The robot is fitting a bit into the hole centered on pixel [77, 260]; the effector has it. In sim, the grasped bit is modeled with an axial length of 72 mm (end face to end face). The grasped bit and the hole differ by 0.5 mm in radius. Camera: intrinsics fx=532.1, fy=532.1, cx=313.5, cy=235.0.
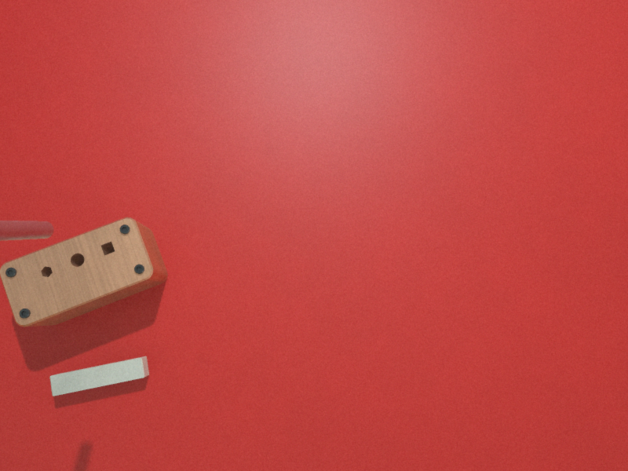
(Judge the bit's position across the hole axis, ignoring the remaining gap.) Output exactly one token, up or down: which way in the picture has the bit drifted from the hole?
up
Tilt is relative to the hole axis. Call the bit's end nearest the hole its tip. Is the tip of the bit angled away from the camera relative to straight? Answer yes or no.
yes
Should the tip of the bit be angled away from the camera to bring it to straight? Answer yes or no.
no
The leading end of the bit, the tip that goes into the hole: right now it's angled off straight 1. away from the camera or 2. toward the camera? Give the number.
1
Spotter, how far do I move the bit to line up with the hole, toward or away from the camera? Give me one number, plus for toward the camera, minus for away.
-20.0 mm
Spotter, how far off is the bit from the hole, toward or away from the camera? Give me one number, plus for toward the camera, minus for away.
+20.0 mm
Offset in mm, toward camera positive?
20.0 mm
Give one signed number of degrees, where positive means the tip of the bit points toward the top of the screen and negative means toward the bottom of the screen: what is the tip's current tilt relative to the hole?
9
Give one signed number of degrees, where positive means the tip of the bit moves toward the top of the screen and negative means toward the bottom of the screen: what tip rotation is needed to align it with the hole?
-9
